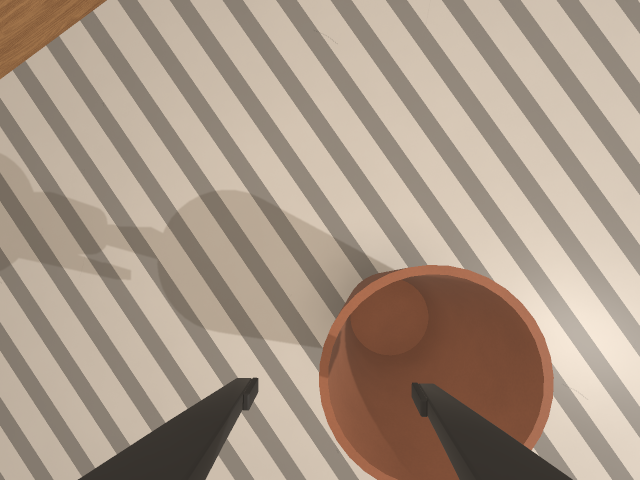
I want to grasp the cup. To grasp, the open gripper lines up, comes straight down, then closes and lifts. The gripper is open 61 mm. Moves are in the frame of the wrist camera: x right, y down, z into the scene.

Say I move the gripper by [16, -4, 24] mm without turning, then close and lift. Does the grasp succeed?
Yes.

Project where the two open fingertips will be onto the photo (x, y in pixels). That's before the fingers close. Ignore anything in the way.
[300, 355] and [431, 358]

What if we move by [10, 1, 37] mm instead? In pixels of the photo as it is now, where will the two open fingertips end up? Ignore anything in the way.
[290, 355] and [410, 358]

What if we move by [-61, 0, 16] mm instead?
[129, 369] and [263, 373]
